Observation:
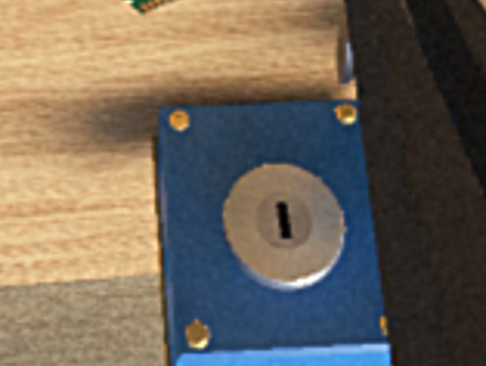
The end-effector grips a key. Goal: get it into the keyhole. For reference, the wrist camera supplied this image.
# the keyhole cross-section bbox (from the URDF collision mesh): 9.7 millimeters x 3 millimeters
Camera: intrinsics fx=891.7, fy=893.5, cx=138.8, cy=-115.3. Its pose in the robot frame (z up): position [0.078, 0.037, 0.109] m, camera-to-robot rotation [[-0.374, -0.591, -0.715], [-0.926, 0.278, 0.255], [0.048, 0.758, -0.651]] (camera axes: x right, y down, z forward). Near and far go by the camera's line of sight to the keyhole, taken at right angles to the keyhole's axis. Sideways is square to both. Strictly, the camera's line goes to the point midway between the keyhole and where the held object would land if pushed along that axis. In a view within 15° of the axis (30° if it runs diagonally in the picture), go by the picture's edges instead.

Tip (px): (343,78)
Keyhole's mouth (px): (283,220)
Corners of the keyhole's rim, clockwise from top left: (275,202), (286,201), (292,239), (281,239)
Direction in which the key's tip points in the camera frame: [0.00, 0.83, 0.56]
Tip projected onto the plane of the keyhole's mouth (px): (293,215)
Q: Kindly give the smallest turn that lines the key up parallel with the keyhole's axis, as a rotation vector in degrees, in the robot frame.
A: [-6, -14, 0]
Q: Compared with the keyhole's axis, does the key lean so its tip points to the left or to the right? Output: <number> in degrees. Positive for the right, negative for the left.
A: 7
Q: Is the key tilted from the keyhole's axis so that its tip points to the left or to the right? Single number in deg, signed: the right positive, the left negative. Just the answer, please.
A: 7
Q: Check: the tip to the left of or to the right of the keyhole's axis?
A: Right
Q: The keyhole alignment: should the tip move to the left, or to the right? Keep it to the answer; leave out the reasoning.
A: Left
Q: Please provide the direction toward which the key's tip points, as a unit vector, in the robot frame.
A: [-0.89, 0.37, 0.26]
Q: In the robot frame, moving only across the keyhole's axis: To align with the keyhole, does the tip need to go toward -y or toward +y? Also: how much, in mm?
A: +y, 2.4 mm
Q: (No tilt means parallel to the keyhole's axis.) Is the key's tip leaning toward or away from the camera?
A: It's leaning toward the camera.
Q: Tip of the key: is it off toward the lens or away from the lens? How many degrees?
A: Toward the lens, 14°
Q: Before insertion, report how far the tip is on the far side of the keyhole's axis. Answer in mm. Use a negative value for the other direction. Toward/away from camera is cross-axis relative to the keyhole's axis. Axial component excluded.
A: 2.3
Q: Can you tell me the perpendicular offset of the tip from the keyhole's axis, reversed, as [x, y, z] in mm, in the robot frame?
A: [1.0, 2.4, 1.2]
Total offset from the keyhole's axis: 2.9 mm
